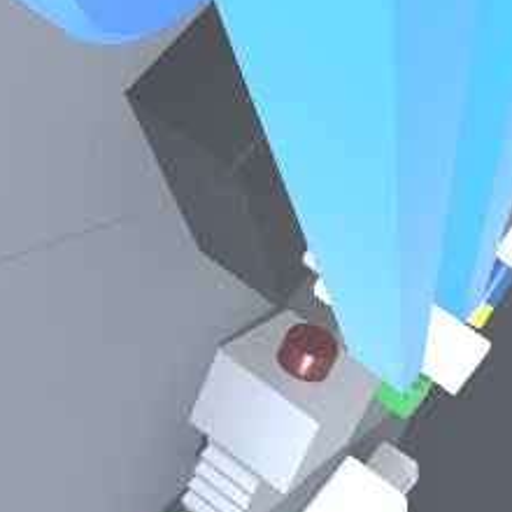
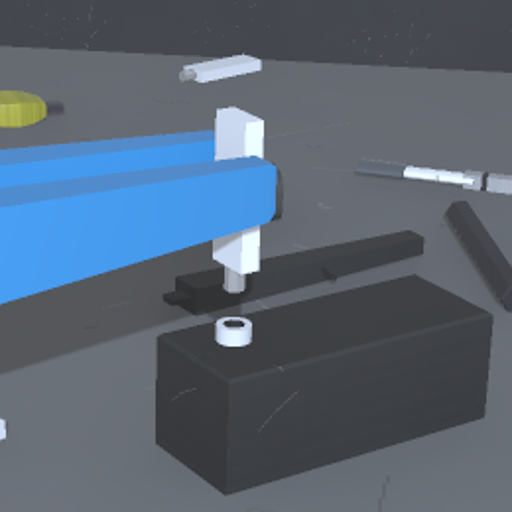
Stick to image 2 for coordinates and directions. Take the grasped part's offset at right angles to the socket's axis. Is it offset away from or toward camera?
Toward
